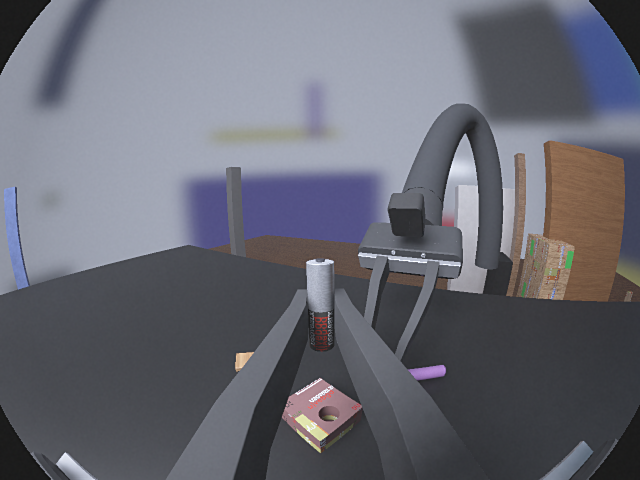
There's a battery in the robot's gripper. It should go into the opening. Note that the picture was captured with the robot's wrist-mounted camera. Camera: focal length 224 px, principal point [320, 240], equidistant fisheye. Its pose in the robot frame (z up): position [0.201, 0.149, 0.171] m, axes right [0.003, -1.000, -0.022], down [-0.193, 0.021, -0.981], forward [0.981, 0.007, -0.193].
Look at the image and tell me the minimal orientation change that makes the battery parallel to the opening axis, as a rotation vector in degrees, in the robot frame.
[0, -6, 0]
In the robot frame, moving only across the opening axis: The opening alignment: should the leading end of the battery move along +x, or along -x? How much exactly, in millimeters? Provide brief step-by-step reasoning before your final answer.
Move right ≈ 4.1 mm, along [-0.01, -1.00, 0.00]
Move farther from the camera ≈ -3.3 mm, along [1.00, -0.01, 0.00]
x: 4.1 × -0.01 + -3.3 × 1.0 = -3.3 mm
Answer: -x, 3.3 mm
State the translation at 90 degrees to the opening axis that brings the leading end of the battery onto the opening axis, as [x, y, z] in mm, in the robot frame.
[-3.4, -4.0, 0.0]
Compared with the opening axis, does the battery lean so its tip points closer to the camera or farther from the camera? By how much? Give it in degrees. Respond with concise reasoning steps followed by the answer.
If it were straight, the battery would be seen about 52° from end-on
It's seen about 57° from end-on
Its upper end leans 57 - 52 = 5° farther from the camera, so its tip points closer to the camera
Answer: closer, 5°
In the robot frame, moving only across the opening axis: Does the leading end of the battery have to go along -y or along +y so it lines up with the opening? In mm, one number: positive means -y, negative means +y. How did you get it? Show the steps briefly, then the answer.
Move right ≈ 4.1 mm, along [-0.01, -1.00, 0.00]
Move farther from the camera ≈ -3.3 mm, along [1.00, -0.01, 0.00]
y: 4.1 × -1.0 + -3.3 × -0.01 = -4.1 mm
Answer: 4.1
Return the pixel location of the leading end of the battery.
[321, 345]
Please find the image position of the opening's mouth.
[329, 413]
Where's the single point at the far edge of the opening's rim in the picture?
[328, 405]
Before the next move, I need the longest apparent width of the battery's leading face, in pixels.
25 px
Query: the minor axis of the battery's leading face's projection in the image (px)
13 px
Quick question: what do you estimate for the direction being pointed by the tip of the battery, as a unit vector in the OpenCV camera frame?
[0.02, 1.00, 0.10]
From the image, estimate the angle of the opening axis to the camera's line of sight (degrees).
34°
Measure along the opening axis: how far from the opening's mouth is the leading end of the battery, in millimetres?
66.1 mm
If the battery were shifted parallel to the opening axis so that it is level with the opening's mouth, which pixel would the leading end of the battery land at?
[323, 410]
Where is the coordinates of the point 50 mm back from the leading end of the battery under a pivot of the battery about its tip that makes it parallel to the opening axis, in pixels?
[320, 263]
